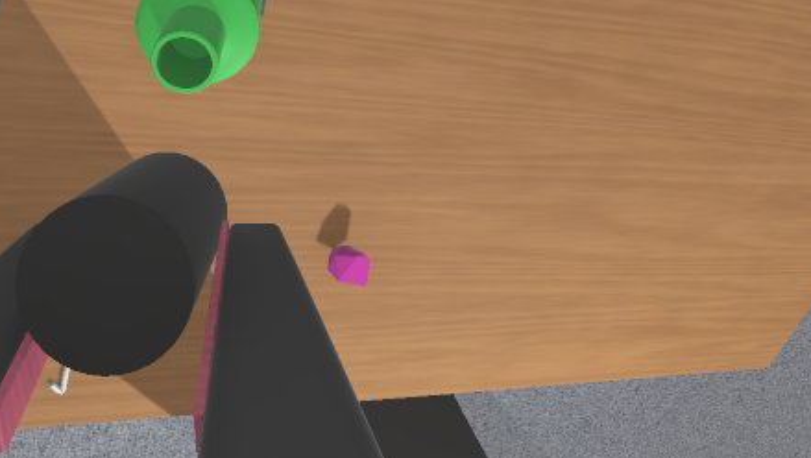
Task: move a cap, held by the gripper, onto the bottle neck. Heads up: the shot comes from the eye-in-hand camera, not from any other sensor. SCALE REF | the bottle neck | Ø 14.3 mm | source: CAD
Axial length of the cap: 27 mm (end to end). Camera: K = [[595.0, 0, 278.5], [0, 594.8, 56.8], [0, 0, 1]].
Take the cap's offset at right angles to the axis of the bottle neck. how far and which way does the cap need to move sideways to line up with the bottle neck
4.9 mm left
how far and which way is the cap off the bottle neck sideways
4.9 mm right
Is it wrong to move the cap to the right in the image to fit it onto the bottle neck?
Yes
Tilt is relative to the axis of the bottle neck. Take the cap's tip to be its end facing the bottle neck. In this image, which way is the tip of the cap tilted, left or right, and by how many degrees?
Right, 9 degrees
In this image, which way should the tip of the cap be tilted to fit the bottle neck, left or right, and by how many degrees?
Left, 9 degrees
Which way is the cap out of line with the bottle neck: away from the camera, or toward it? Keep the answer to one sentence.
It is out of line away from the camera.
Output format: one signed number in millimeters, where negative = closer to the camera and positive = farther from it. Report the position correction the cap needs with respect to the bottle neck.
-2.4
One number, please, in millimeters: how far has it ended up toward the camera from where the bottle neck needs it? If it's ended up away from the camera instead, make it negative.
-2.4 mm
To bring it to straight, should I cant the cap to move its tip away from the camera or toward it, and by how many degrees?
Tip toward the camera, 21°
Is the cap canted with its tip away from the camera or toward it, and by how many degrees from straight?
Tip away from the camera, 21°
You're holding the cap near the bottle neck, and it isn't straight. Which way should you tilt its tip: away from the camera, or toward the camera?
toward
